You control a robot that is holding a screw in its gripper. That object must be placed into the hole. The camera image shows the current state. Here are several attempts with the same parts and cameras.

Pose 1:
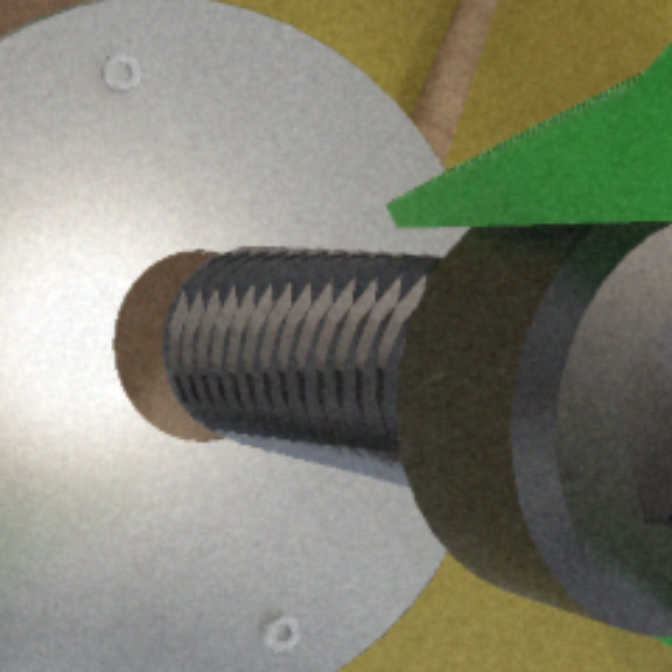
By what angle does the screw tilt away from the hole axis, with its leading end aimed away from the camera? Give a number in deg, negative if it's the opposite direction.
0
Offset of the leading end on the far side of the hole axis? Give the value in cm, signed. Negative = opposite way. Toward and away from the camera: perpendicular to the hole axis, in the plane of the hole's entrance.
0.0

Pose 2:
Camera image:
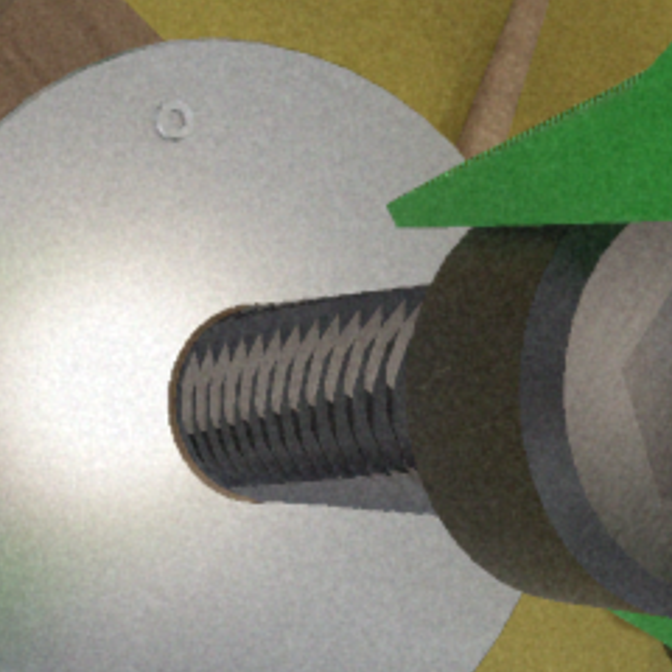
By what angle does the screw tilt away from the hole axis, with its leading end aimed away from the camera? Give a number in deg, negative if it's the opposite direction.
0
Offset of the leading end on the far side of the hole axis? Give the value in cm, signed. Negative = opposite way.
0.0

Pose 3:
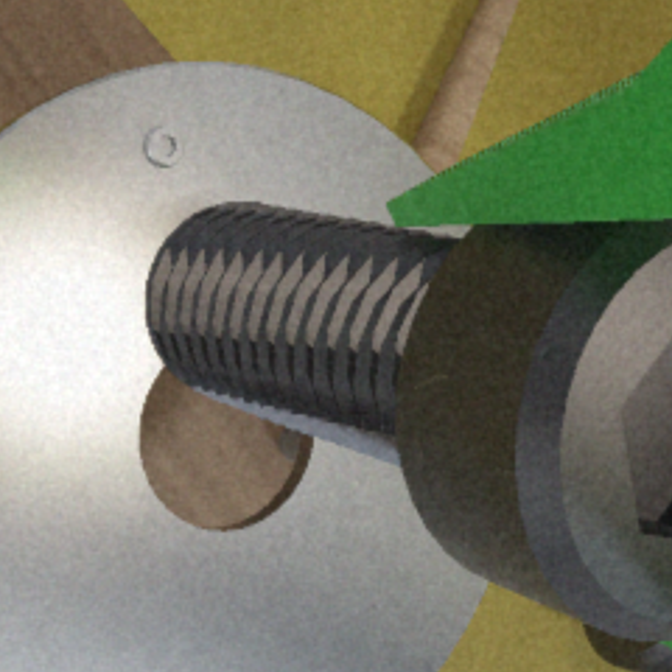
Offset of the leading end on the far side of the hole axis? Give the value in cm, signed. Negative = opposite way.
-0.3

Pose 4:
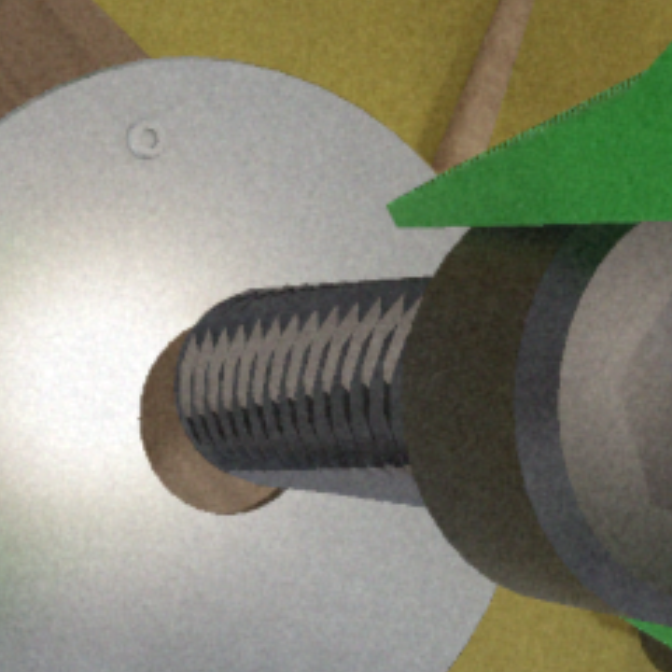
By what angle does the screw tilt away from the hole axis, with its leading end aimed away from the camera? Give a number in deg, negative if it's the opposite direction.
0
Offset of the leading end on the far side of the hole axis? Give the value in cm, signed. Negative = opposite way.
0.1

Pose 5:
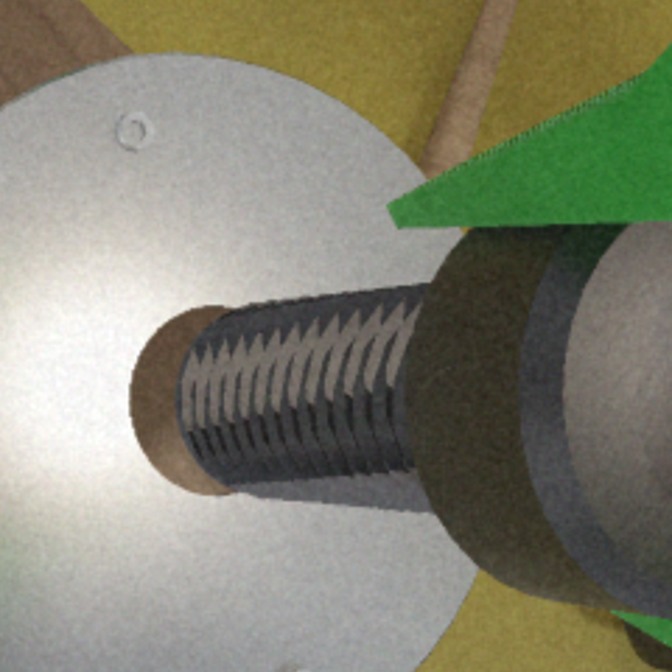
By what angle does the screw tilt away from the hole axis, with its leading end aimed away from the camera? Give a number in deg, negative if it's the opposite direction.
0
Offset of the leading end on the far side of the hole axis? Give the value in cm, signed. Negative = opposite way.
0.0

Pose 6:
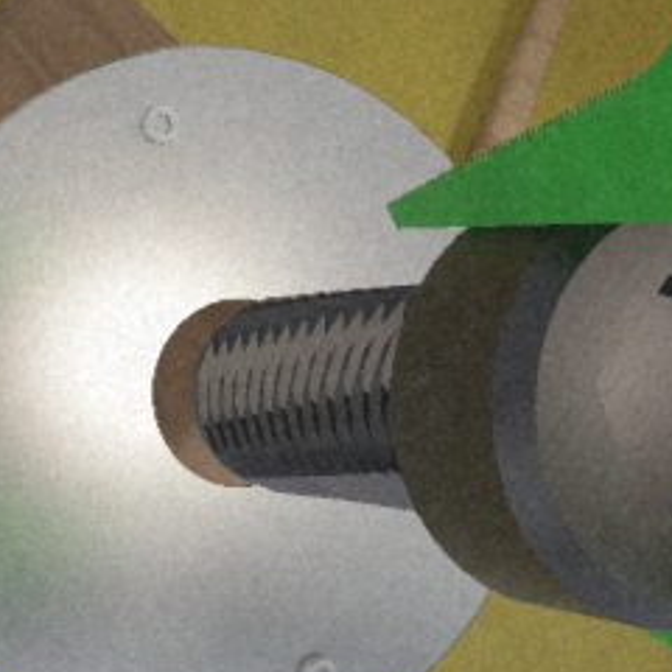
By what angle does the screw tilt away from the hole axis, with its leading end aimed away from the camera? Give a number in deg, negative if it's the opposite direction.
0
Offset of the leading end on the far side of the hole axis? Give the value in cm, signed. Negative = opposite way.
0.0
